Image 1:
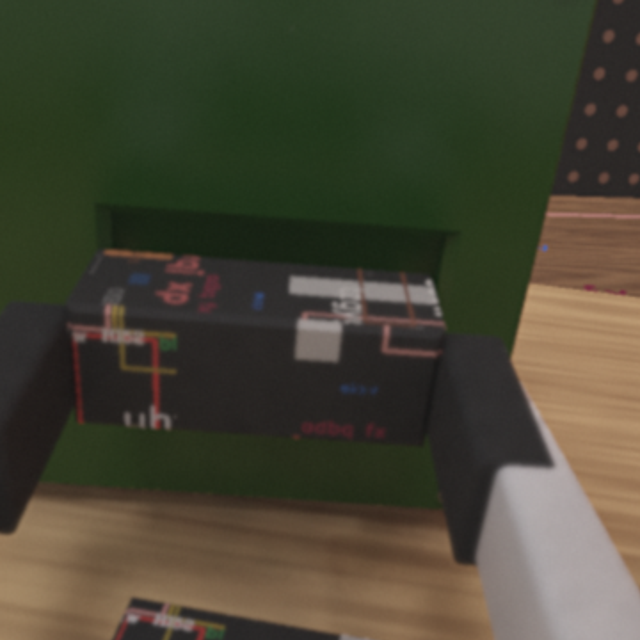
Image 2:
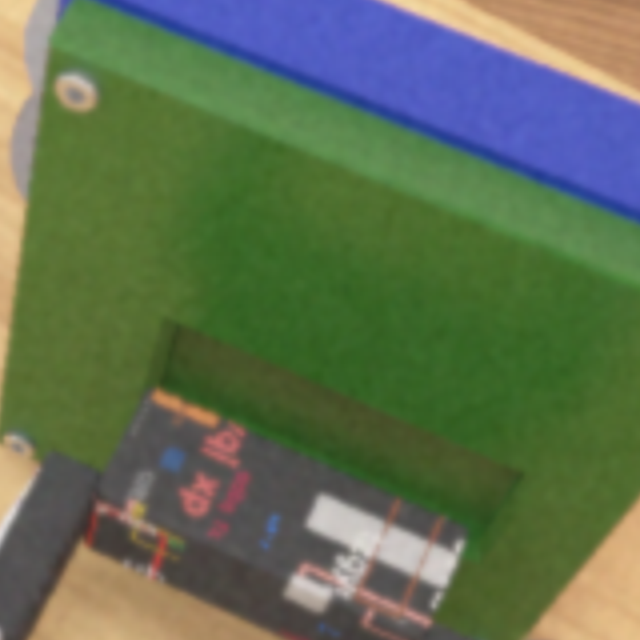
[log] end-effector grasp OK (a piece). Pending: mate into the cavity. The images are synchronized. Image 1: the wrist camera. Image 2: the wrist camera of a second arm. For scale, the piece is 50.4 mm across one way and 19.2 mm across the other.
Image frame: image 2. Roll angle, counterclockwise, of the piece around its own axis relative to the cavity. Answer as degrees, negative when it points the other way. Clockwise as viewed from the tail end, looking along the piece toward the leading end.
0

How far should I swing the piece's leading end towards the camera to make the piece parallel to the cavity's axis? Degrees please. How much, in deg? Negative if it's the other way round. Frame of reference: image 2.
0

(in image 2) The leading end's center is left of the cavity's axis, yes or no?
Yes

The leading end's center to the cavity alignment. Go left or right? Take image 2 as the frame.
Right
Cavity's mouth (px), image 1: (274,296)
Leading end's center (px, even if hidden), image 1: (261,316)
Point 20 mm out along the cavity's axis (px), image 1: (268,354)
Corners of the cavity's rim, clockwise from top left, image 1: (107,215), (448,242), (425,369), (114,346)
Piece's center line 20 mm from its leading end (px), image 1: (253,381)
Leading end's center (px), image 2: (294,484)
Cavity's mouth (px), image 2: (326,443)
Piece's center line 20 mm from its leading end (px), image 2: (243,591)
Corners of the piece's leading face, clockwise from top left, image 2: (155,389), (463,525), (429,576), (139,446)
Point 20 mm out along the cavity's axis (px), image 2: (277,548)
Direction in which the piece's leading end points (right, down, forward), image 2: [0.45, -0.81, 0.38]
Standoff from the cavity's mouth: 9 mm
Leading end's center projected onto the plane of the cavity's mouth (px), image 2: (317,436)
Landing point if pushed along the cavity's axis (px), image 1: (264,291)
